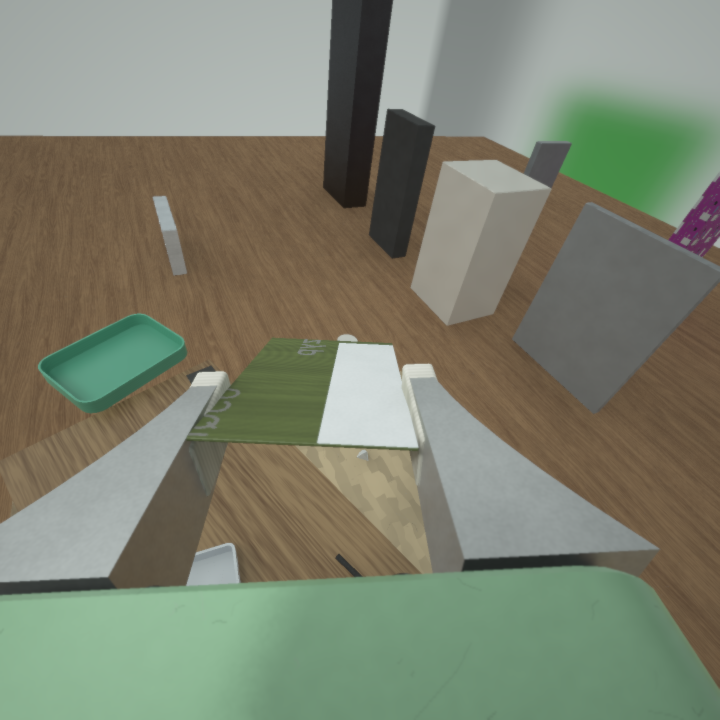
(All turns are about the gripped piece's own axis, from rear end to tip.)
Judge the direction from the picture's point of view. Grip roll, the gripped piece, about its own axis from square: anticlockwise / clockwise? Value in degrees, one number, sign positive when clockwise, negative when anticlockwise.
4
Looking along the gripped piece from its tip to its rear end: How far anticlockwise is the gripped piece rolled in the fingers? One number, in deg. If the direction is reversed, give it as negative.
4
